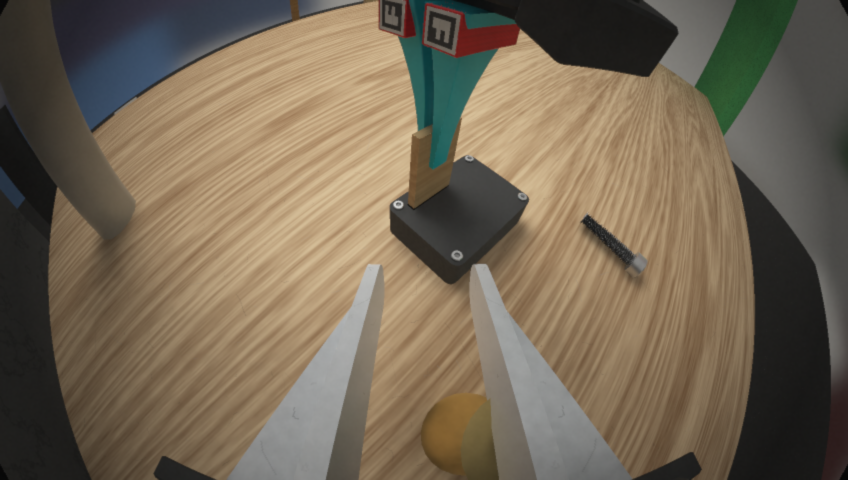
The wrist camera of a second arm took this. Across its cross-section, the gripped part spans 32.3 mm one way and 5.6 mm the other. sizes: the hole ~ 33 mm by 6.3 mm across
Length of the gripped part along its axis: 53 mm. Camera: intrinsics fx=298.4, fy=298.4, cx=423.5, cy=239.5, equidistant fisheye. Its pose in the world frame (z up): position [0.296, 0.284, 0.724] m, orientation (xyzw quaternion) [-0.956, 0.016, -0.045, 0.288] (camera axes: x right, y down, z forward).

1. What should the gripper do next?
It's lined up and straight, so push it straight in.
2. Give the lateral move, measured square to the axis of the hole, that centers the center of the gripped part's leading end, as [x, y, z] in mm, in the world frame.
[-0.2, 0.2, 0.0]
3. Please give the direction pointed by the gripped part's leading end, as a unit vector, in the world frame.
[0.00, 0.00, -1.00]
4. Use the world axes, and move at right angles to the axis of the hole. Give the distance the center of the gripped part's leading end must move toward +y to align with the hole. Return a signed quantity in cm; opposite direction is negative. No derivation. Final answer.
0.0
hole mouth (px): (428, 194)
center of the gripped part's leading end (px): (429, 193)
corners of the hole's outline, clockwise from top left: (406, 204), (442, 180), (449, 185), (413, 210)
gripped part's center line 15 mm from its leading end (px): (431, 177)
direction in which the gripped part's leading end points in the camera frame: [-0.08, 0.55, 0.83]
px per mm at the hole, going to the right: 1.5
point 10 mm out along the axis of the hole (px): (430, 184)
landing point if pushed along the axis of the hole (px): (429, 195)
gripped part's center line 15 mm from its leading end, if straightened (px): (431, 177)
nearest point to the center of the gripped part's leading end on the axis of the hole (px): (428, 193)
